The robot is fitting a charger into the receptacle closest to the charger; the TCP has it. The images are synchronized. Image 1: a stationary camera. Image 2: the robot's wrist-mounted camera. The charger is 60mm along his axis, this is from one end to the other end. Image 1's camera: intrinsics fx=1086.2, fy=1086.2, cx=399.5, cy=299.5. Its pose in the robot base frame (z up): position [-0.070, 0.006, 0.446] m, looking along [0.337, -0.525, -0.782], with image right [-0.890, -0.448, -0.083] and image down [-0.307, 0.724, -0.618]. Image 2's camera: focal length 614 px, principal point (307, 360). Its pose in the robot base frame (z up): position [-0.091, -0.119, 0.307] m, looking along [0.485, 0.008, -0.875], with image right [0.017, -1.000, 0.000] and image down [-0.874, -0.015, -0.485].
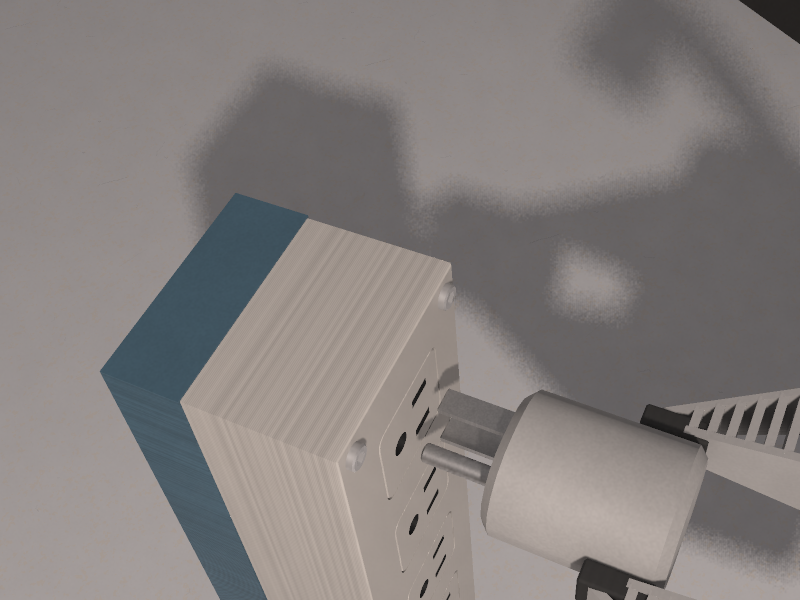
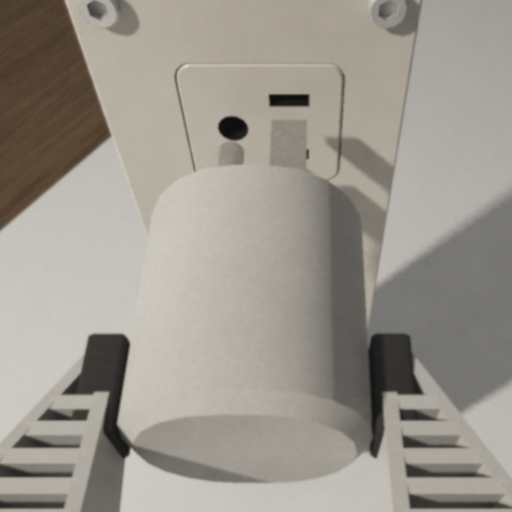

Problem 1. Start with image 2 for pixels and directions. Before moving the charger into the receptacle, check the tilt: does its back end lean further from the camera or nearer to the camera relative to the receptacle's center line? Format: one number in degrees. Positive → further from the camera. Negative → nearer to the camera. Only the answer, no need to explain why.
0

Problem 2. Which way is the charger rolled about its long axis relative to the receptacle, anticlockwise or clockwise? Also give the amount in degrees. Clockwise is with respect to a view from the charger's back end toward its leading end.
0°

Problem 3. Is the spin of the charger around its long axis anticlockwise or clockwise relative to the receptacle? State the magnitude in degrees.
0°
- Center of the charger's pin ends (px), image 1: (434, 431)
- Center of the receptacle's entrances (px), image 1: (411, 424)
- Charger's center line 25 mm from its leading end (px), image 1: (534, 468)
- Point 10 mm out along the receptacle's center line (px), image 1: (450, 438)
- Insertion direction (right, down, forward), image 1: [-0.90, -0.30, 0.33]
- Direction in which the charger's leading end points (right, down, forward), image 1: [-0.90, -0.30, 0.33]
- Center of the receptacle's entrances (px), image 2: (263, 128)
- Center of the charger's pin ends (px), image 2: (262, 149)
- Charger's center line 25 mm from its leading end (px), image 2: (257, 255)
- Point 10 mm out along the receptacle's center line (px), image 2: (261, 165)
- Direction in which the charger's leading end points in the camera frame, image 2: [0.00, -0.88, 0.48]
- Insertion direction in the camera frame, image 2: [0.00, -0.87, 0.48]
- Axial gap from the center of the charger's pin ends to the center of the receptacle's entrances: 6.0 mm
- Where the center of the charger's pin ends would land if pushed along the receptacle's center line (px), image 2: (264, 127)
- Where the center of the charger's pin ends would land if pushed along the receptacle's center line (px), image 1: (411, 423)
